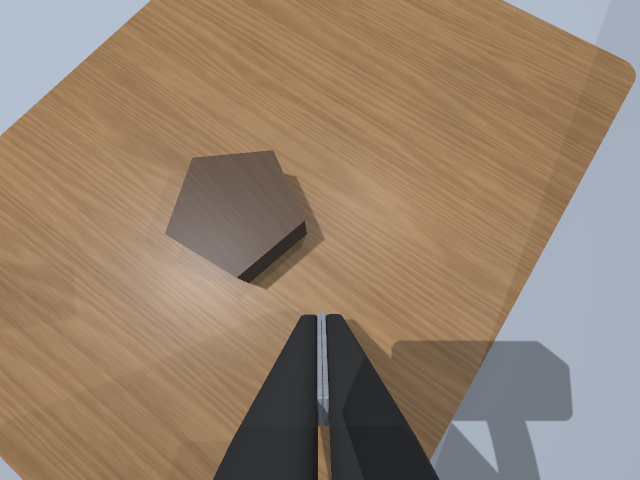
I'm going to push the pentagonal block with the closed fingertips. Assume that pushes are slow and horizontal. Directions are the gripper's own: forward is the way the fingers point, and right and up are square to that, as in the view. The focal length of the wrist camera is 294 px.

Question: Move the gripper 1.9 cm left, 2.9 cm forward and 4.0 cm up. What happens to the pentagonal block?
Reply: It slides, and turns counterclockwise by about 20° (seen from above).

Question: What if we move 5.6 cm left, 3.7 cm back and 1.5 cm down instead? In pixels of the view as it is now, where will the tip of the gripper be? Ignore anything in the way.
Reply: (146, 441)

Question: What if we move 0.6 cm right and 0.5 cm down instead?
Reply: (336, 334)

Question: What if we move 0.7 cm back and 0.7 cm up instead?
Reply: (321, 321)
